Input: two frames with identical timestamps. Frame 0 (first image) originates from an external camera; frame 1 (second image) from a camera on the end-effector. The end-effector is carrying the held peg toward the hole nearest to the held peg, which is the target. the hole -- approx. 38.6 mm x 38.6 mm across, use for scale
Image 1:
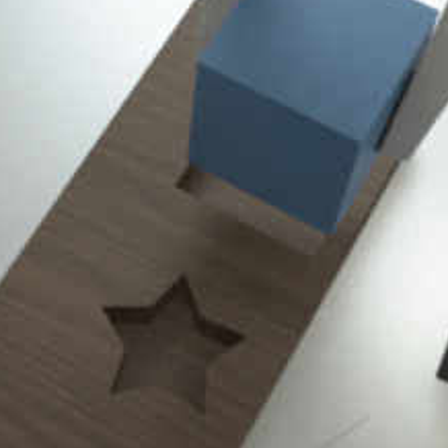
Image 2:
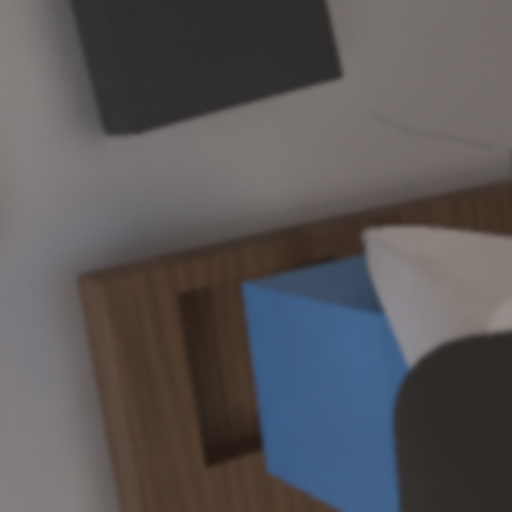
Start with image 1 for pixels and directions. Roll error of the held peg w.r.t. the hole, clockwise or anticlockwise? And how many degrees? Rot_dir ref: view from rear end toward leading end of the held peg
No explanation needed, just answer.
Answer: 1 degree clockwise
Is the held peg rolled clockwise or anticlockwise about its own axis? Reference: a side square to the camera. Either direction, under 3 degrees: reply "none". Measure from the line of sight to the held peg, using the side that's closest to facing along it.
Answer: Clockwise
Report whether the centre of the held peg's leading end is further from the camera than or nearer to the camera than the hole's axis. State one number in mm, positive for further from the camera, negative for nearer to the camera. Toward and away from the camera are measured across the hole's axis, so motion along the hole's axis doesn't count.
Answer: -5
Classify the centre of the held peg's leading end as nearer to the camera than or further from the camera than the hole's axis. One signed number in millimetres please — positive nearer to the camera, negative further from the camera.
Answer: 5
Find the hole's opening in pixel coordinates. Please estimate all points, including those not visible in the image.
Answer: (279, 162)
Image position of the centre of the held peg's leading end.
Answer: (295, 138)
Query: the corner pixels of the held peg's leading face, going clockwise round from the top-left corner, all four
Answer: (262, 46), (402, 115), (331, 237), (186, 161)
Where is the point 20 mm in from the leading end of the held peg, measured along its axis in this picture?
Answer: (306, 93)
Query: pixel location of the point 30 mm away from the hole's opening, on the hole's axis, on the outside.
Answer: (292, 100)
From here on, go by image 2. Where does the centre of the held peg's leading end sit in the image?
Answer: (337, 356)
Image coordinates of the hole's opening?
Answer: (271, 360)
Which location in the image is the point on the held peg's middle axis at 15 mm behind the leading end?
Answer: (381, 370)
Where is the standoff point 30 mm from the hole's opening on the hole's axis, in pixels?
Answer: (349, 387)
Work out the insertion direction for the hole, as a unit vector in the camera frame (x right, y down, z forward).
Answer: [-0.46, -0.16, 0.87]
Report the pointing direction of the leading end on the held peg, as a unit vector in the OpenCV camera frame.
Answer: [-0.46, -0.16, 0.87]
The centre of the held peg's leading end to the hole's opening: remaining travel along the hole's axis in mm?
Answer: 21 mm
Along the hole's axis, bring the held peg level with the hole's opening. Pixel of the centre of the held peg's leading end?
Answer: (283, 339)
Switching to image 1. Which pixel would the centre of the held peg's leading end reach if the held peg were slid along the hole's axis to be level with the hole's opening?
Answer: (285, 180)
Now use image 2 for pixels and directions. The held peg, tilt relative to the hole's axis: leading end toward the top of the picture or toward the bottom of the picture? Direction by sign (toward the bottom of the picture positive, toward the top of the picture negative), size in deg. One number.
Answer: 0
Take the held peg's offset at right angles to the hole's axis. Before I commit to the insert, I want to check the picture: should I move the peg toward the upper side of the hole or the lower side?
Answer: Move it toward the lower side in the picture.
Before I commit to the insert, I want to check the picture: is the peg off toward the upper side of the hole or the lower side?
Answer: It's off toward the upper side in the picture.
